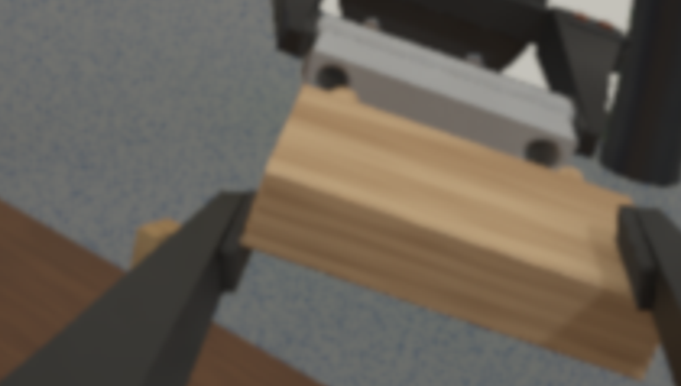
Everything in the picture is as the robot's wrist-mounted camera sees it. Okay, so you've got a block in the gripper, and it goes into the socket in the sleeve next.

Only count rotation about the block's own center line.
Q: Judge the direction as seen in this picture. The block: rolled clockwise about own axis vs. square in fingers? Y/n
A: yes
